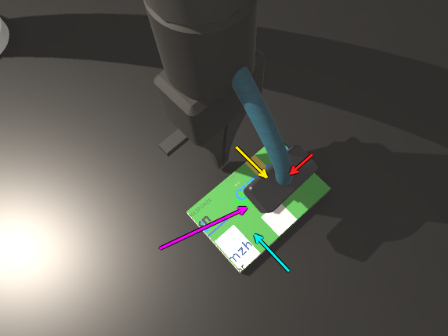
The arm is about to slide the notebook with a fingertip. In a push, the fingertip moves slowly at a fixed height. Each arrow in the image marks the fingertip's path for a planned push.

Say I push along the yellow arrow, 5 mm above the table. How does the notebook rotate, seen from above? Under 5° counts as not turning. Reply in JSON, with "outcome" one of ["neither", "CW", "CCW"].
{"outcome": "CW"}
